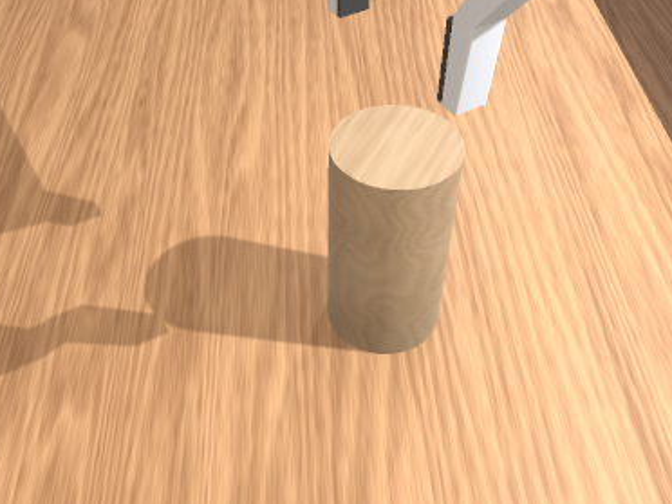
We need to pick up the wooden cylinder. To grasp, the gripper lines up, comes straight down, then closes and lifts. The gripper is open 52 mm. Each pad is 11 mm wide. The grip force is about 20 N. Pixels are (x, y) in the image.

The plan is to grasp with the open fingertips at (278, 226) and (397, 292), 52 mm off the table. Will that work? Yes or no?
No
